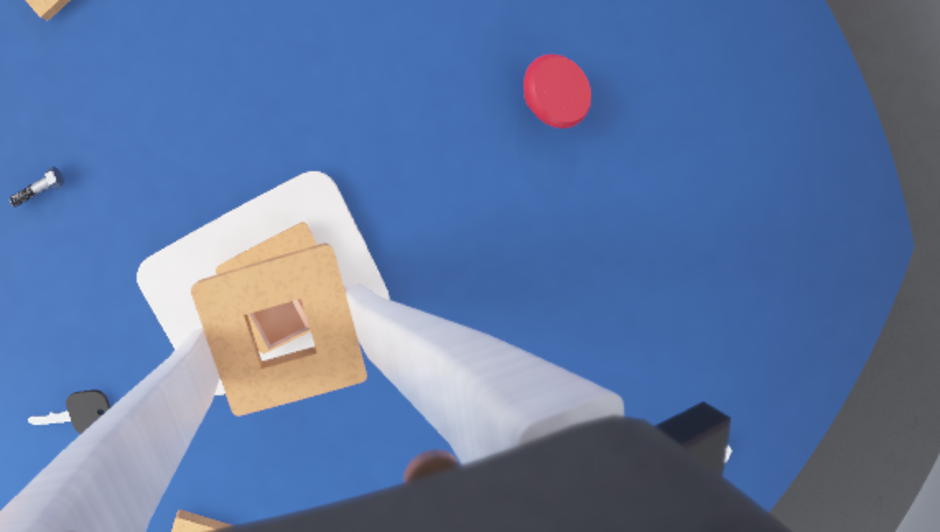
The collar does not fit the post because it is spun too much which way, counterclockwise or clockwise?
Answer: clockwise
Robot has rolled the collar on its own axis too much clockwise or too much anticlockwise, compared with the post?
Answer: clockwise
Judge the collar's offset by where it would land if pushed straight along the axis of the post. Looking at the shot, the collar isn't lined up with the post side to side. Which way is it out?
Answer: Right
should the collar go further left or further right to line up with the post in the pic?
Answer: further left
